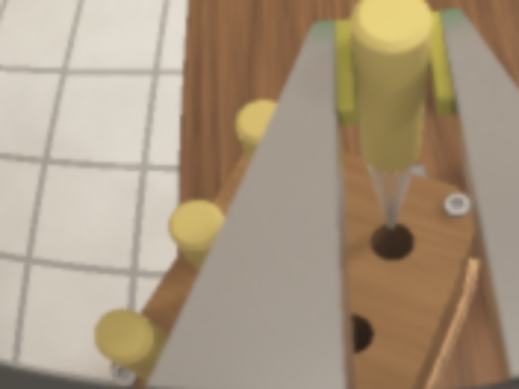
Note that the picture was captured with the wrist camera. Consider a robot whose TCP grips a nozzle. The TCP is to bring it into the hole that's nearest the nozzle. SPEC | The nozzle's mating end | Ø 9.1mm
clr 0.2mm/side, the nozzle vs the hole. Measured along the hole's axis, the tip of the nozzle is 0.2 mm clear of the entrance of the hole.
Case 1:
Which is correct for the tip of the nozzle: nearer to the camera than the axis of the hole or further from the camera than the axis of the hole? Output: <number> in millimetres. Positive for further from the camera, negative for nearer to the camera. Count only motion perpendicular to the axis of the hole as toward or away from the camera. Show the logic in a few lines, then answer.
Tip at [390, 225], hole at [392, 241]
Gap along the axis ≈ 0.2 mm
Pushed straight in, it lands at [390, 225]
Its miss has a component of 16.2 px further from the camera
Scale that way ≈ 3.97 px/mm
Offset = 16.2 / 3.97 = 4.1 mm
Final answer: 4.1

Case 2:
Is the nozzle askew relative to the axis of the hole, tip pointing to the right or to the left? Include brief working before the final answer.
Tip at [390, 225]
50 mm back along its center line: [390, 134]
If it were straight, that would be at [378, 115]
The difference has a component of 10.3 px to the right
At about 6.28 px/mm, that's 10.3 / 6.28 = 1.6 mm
Its back end leans asin(1.6 / 50) = 2° that way, so its tip points to the left
Final answer: left

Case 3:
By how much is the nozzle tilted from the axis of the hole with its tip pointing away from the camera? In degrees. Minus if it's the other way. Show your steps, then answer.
Tip at [390, 225]
50 mm back along its center line: [390, 134]
If it were straight, that would be at [378, 115]
The difference has a component of 20.1 px nearer to the camera
At about 5.14 px/mm, that's 20.1 / 5.14 = 3.9 mm
Its back end leans asin(3.9 / 50) = 4° that way, so its tip points further from the camera
Final answer: 4

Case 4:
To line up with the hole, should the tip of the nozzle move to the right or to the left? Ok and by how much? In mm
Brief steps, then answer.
Tip at [390, 225], hole at [392, 241]
Gap along the axis ≈ 0.2 mm
Pushed straight in, it lands at [390, 225]
Its miss has a component of 0.1 px to the left
Scale that way ≈ 4.65 px/mm
Offset = 0.1 / 4.65 = 0.0 mm
Final answer: 0.0 mm

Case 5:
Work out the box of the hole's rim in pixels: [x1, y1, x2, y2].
[370, 223, 414, 261]

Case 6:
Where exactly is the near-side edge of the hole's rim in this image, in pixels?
[394, 261]

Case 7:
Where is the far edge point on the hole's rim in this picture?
[390, 223]

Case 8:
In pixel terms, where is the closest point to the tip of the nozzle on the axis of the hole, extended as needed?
[392, 241]
